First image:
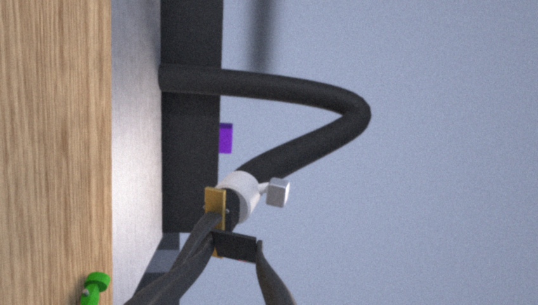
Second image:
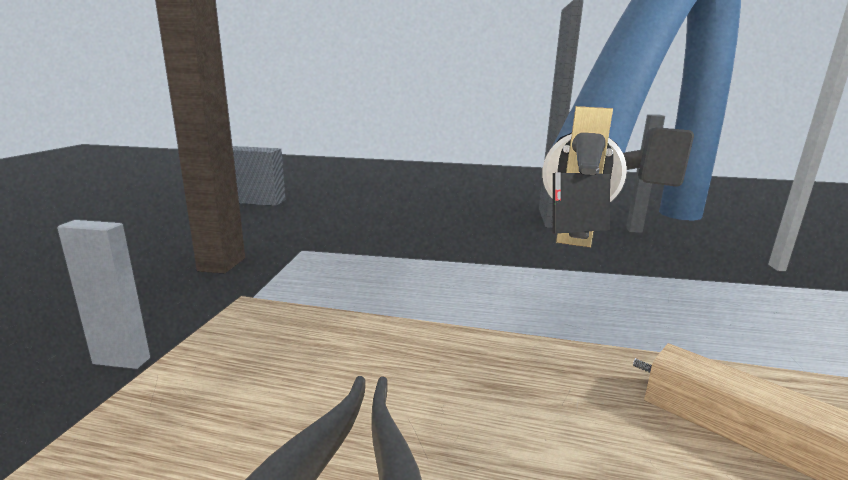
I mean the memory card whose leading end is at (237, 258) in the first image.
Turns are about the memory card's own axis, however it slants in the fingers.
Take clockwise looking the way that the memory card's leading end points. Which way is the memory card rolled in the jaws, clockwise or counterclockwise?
Clockwise

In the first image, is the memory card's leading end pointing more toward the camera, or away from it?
Away

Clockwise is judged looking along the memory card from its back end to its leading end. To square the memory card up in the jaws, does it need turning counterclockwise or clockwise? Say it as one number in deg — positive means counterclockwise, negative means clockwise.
11
